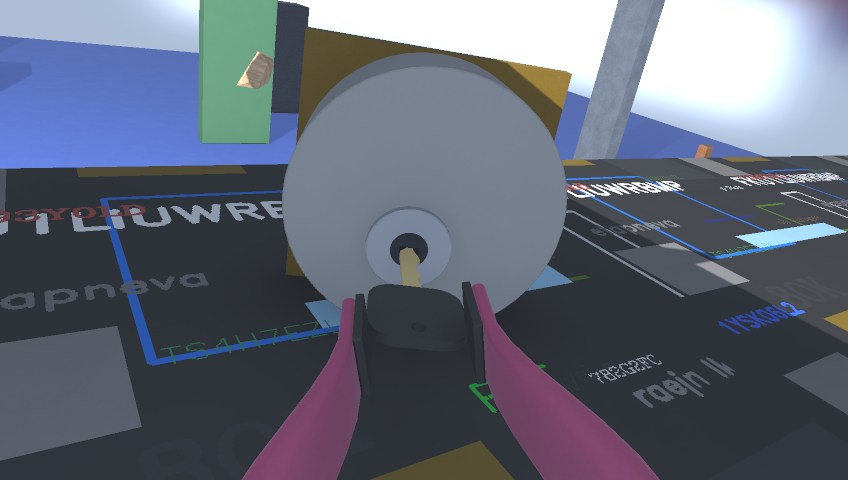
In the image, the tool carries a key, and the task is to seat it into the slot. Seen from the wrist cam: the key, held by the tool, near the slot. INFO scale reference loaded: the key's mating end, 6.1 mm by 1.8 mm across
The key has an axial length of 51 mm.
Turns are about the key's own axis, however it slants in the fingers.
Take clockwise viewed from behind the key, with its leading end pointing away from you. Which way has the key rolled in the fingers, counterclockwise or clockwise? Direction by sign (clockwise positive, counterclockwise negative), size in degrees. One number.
14.7

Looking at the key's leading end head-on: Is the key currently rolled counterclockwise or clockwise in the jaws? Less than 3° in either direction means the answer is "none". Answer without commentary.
Counterclockwise

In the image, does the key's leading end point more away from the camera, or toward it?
Away

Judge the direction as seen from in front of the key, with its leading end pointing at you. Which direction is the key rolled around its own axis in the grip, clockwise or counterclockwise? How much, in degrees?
14.7° counterclockwise
